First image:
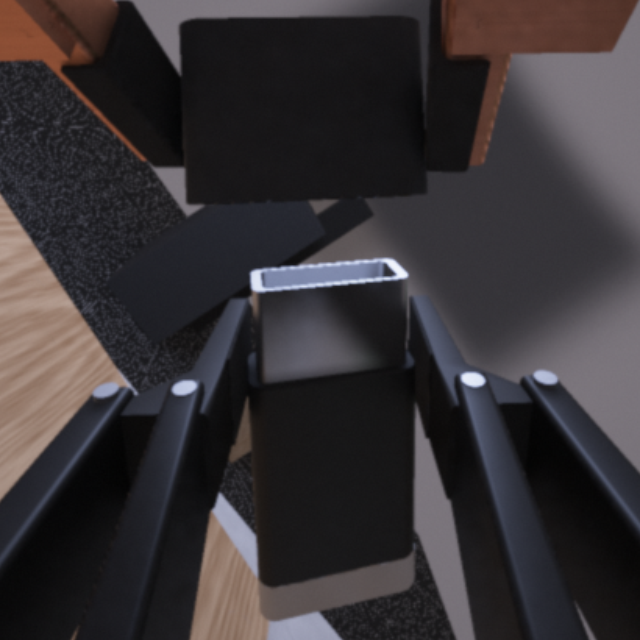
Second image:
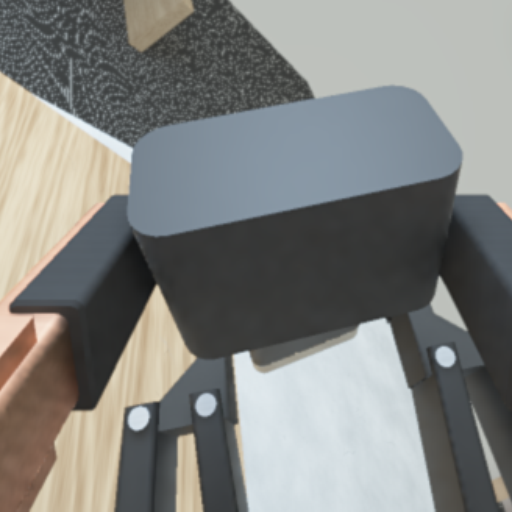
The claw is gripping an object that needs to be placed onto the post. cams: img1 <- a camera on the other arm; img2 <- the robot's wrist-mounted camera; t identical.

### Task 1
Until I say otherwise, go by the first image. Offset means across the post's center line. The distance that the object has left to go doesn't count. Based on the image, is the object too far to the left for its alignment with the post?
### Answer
Yes
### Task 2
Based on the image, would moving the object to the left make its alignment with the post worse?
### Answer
Yes
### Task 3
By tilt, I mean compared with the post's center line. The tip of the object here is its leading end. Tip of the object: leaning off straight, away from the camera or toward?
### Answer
Toward
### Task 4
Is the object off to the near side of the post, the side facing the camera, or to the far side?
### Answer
near
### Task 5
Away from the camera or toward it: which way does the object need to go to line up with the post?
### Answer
away
